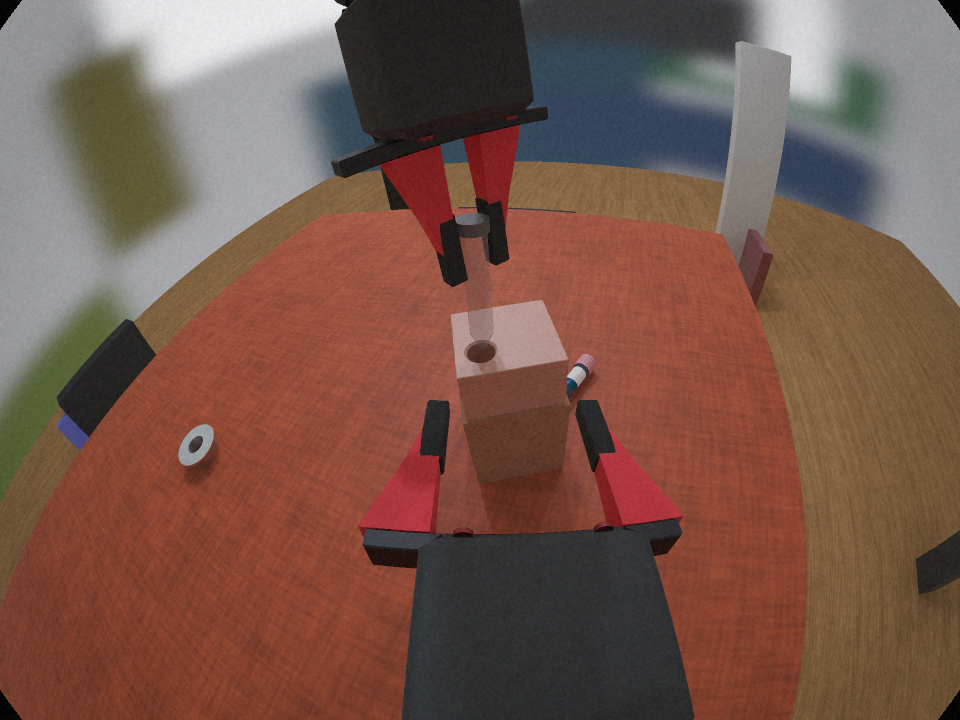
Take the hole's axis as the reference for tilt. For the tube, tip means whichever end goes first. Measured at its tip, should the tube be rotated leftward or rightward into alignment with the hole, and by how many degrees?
Rightward, 3°
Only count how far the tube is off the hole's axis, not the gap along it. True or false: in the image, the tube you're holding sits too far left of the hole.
False
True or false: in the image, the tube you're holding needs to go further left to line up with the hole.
True
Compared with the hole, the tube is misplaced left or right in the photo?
Right
